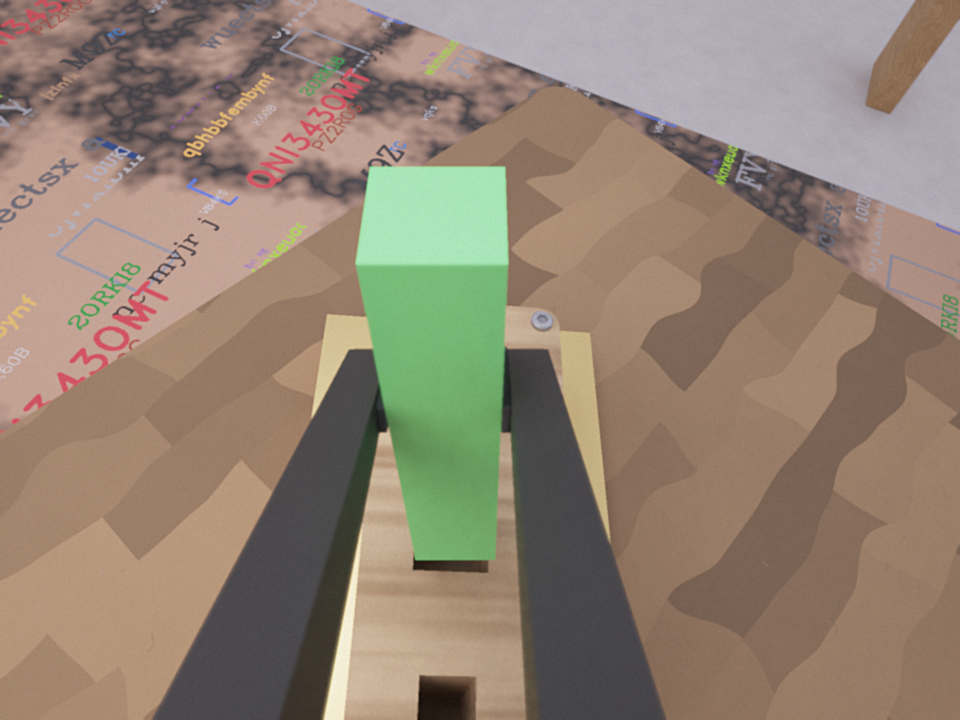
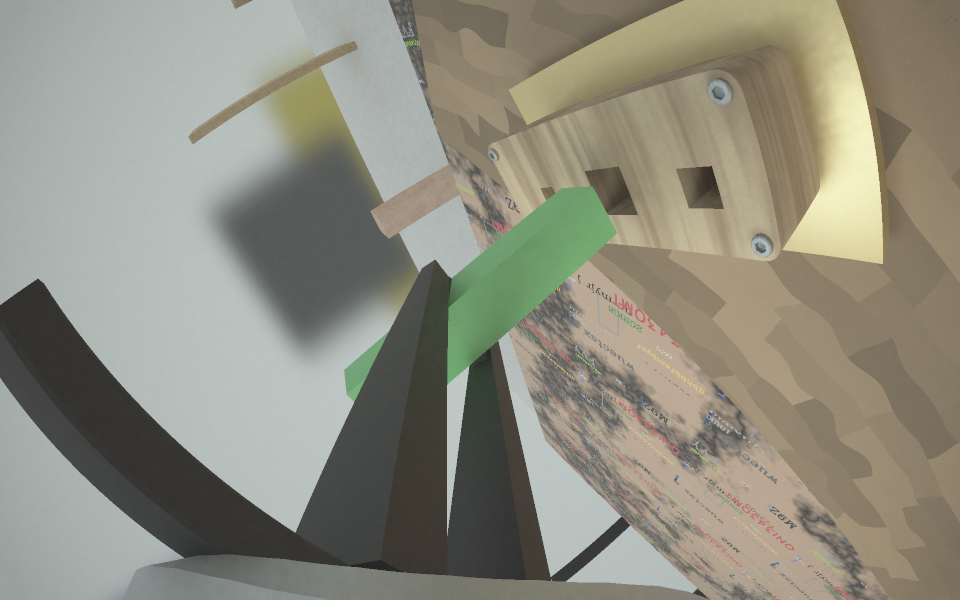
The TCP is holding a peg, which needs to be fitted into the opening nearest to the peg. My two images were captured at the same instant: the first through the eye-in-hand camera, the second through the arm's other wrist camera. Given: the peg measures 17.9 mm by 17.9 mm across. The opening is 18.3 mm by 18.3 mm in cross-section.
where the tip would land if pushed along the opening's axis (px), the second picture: (613, 192)
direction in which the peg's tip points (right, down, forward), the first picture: [0.00, 0.60, 0.80]
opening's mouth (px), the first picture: (451, 534)
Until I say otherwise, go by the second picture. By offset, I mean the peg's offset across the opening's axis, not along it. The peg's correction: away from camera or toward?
Away from the camera.
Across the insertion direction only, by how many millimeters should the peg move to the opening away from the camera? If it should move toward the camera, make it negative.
+1.5 mm
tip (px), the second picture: (588, 209)
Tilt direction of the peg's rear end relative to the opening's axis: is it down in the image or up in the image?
down
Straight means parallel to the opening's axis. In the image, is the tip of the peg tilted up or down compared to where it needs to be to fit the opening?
up
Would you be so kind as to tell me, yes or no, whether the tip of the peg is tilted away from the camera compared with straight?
No
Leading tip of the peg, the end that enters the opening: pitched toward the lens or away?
Toward the lens
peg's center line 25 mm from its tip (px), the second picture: (535, 255)
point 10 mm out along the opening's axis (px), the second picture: (592, 205)
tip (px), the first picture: (456, 522)
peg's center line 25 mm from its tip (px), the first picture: (452, 471)
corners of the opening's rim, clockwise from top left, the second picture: (584, 171), (618, 166), (638, 215), (603, 214)
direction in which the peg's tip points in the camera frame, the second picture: [0.75, -0.64, 0.14]
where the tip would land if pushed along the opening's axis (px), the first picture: (451, 540)
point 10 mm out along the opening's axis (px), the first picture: (455, 520)
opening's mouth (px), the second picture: (610, 192)
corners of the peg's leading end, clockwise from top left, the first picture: (419, 487), (494, 487), (495, 560), (415, 560)
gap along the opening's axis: 13.4 mm
